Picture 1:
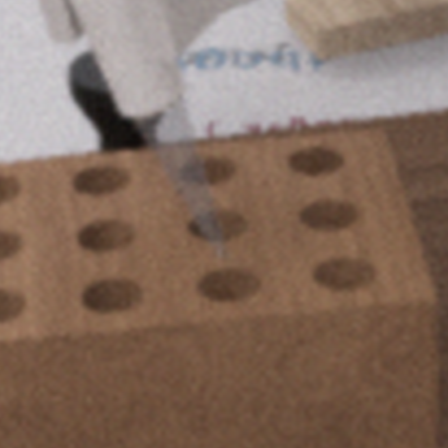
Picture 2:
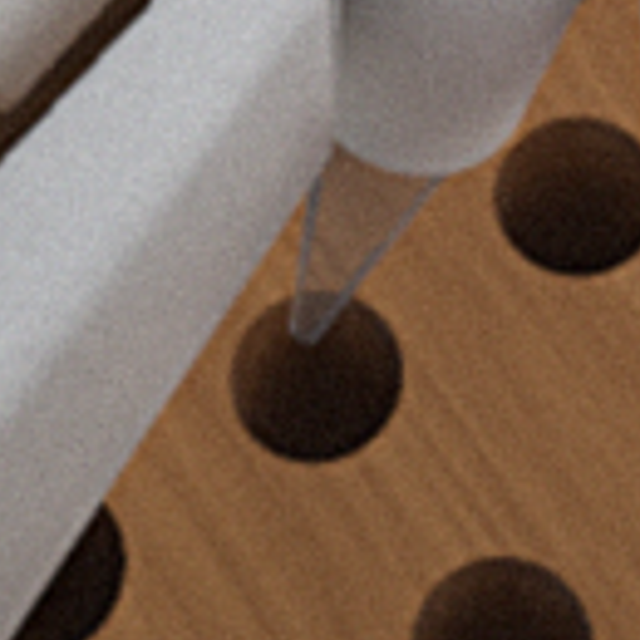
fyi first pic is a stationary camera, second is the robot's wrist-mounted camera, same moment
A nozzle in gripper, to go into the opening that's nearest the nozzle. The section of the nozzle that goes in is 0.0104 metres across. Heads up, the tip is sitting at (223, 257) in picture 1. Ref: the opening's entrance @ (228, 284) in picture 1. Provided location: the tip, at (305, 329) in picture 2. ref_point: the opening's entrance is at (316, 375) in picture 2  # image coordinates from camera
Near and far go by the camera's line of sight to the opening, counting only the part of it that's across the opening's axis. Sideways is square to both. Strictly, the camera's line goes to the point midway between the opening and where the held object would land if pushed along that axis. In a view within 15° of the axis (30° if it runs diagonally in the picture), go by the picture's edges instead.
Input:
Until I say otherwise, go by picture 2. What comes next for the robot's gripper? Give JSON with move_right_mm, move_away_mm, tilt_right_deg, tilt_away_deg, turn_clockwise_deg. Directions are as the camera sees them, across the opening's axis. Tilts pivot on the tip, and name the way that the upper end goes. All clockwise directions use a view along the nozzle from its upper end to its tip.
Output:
{"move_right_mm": -0.4, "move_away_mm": -1.1, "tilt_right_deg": -18, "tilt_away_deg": 0, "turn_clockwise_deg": 0}
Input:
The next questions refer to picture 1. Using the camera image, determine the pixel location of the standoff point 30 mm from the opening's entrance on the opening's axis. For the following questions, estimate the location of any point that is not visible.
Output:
(219, 151)
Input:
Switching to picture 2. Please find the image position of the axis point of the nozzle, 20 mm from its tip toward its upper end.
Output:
(359, 200)
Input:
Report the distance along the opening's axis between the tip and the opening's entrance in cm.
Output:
0.7 cm
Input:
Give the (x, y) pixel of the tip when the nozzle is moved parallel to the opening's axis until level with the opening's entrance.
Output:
(316, 359)
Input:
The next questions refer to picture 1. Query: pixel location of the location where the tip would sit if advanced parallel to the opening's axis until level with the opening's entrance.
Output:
(225, 287)
